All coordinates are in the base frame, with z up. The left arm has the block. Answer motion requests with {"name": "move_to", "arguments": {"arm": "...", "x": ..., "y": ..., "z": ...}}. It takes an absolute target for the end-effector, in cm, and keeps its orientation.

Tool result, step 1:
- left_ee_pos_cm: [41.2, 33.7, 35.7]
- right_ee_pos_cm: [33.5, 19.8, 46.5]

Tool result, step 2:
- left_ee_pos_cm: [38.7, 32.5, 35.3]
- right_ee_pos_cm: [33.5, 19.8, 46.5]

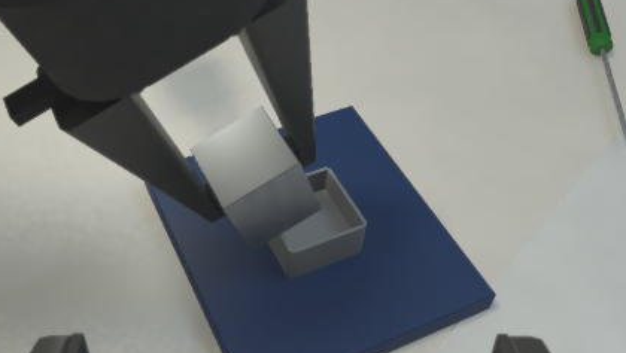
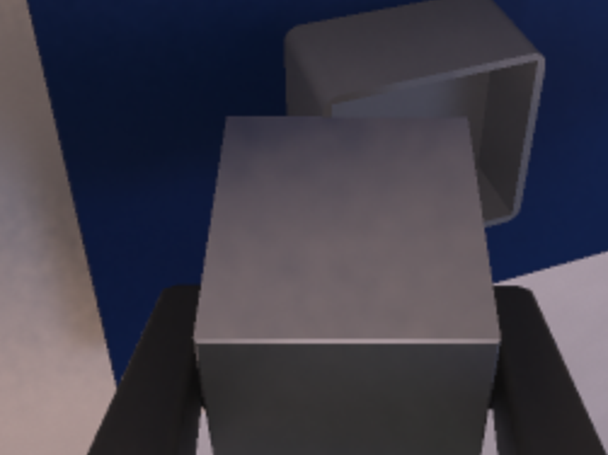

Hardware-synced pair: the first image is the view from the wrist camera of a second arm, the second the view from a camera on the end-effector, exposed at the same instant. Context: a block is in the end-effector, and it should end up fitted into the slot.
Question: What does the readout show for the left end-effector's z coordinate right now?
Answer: 35.3 cm
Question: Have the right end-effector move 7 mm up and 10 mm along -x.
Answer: {"name": "move_to", "arguments": {"arm": "right", "x": 32.5, "y": 19.8, "z": 47.2}}
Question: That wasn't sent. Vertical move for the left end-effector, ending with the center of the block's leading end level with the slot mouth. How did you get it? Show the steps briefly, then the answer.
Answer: Now at [38.7, 32.5, 35.3]
Move by [0.0, 0.0, -0.8]
x: 38.7 + 0.0 = 38.7
y: 32.5 + 0.0 = 32.5
z: 35.3 - 0.8 = 34.5
Answer: {"name": "move_to", "arguments": {"arm": "left", "x": 38.7, "y": 32.5, "z": 34.5}}
